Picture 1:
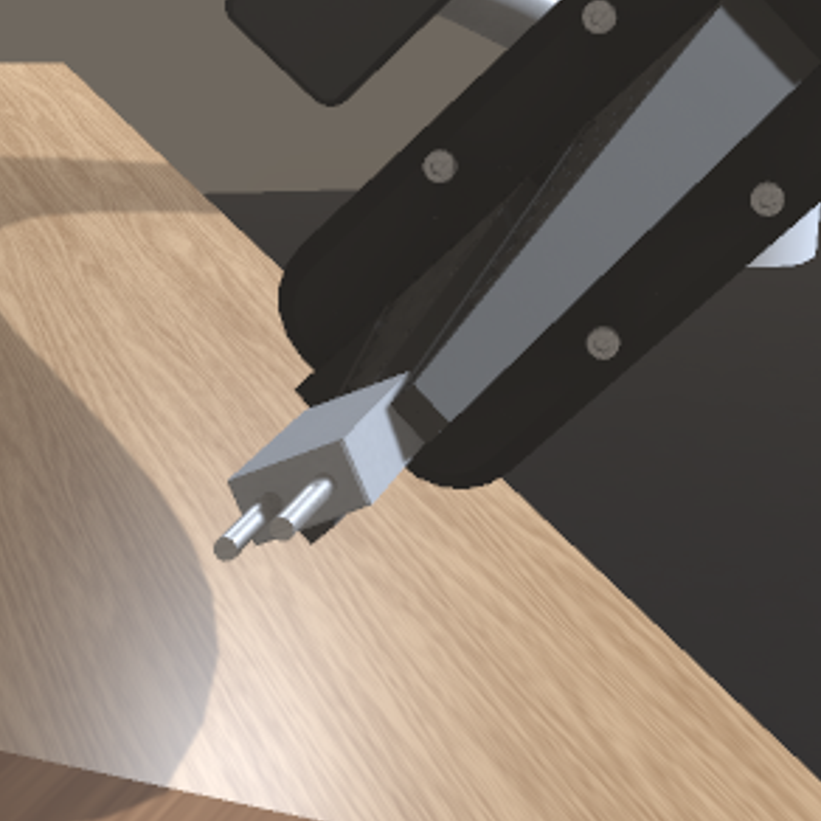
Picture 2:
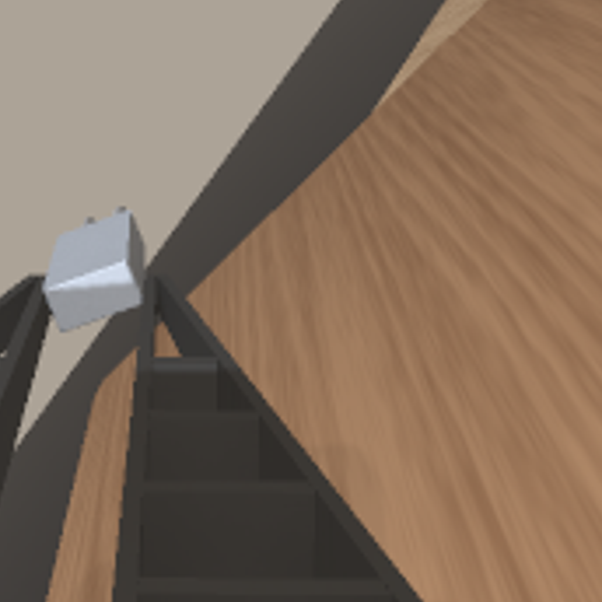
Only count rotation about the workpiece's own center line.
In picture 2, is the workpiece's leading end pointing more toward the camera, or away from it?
away

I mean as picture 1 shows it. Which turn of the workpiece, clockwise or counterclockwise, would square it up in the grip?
counterclockwise
